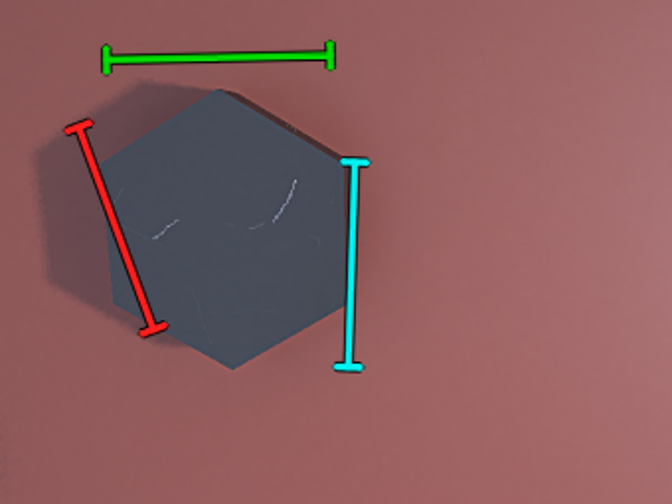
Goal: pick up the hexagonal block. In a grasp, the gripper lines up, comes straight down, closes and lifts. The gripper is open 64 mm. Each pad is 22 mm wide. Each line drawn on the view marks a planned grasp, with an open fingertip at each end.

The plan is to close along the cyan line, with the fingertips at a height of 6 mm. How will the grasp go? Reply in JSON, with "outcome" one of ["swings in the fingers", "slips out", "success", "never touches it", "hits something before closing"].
{"outcome": "hits something before closing"}
